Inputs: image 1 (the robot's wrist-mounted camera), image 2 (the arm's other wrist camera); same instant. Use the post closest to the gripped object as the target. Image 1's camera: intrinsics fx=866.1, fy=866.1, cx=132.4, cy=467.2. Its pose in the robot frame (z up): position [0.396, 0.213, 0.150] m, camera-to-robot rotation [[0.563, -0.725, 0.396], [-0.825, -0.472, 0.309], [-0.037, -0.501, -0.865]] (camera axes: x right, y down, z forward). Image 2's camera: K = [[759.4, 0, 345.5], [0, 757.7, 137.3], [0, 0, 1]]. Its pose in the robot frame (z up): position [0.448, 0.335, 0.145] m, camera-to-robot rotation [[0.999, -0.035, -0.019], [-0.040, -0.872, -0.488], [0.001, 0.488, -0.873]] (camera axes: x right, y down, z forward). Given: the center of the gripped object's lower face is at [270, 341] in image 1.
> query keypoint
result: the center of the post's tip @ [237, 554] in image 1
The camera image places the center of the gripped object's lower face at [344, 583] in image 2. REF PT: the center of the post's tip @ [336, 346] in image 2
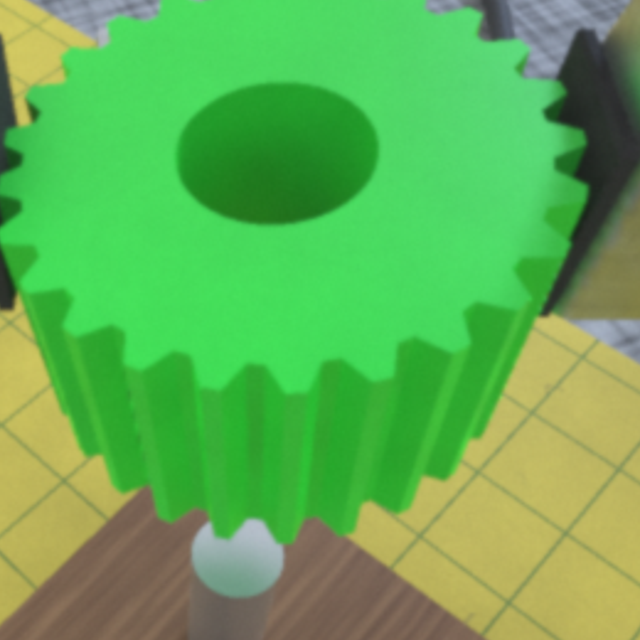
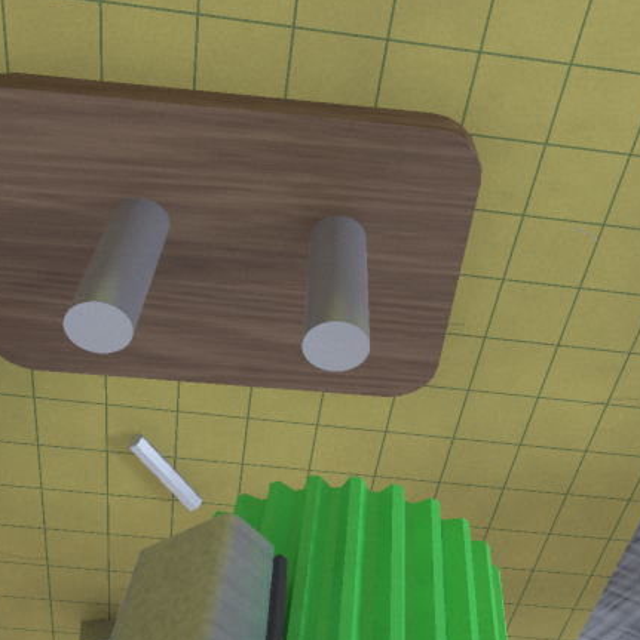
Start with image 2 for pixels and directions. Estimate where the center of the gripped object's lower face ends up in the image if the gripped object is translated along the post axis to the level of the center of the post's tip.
[344, 343]
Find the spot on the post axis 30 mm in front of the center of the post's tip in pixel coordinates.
[334, 491]
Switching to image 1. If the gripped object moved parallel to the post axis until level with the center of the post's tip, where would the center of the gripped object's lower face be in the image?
[238, 542]
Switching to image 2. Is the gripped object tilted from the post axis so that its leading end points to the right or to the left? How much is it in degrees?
4 degrees right
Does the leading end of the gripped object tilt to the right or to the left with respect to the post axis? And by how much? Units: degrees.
4 degrees right
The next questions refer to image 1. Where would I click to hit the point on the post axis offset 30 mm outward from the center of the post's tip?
[256, 439]
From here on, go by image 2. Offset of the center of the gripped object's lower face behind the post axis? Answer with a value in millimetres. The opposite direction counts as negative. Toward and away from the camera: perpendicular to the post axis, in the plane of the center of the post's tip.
-0.9
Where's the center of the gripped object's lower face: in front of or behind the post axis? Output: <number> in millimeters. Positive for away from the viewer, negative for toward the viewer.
-0.9
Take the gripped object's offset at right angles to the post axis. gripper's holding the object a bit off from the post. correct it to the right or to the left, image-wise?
to the left
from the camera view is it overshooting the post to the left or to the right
to the right
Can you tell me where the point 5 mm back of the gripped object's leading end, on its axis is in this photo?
[341, 620]
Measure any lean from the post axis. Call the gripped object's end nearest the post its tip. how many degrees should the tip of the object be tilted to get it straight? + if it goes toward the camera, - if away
+3°
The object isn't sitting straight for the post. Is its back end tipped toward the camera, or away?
Toward
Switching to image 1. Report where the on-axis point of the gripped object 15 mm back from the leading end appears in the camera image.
[273, 227]
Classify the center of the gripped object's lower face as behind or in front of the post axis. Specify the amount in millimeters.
1.8 mm behind
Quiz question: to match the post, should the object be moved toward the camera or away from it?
Toward it
